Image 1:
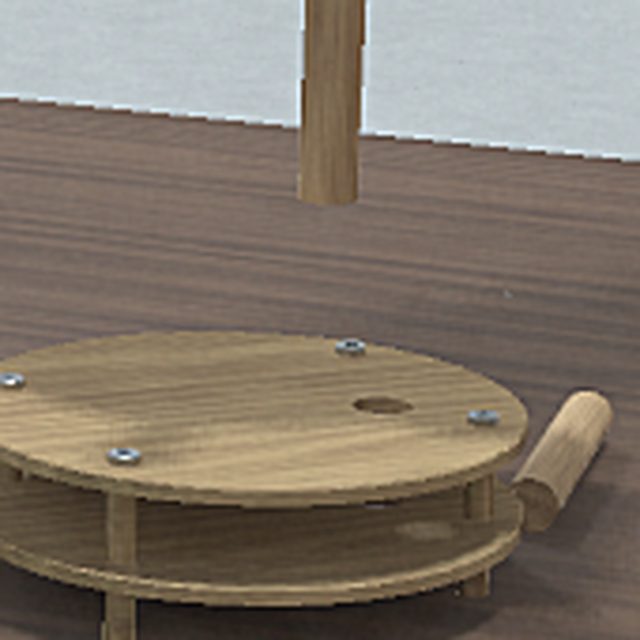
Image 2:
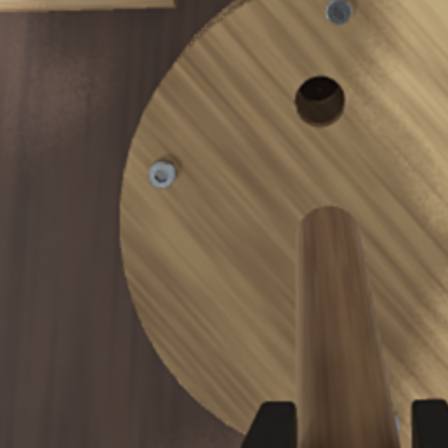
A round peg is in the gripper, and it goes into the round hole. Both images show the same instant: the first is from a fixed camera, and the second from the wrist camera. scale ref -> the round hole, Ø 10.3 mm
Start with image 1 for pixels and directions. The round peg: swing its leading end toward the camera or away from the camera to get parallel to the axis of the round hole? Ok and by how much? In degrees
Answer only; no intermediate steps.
0°
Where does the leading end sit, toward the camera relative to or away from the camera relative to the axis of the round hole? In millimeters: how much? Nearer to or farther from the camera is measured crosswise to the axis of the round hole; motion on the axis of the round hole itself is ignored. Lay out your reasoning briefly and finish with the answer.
Image 1: leading end at (327, 198), round hole at (382, 405)
Image 2: leading end at (328, 239), round hole at (320, 101)
Let g be the gap along the axis, d the offset away from image 1's camera, and s the offset to the right in image 1
s ≈ -10.9 mm
In image 1 it looks 34.2 mm out along the axis: 0.96 g + 0.27 d = 34.2
In image 2 it looks -1.1 mm across the axis (right is positive): -0.99 d - 0.12 s = -1.1
Solving: g = 34.9 mm, d = 2.4 mm
Answer: away, 2.4 mm
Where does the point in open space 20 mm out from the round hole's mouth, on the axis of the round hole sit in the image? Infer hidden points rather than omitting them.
(388, 291)
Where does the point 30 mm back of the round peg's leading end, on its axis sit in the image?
(334, 19)
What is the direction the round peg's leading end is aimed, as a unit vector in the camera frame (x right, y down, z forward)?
[-0.03, 0.95, 0.32]
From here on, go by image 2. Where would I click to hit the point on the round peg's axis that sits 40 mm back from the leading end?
(346, 426)
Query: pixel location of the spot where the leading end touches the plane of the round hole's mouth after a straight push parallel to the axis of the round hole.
(320, 157)
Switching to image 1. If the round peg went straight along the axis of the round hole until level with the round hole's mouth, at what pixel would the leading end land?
(318, 399)
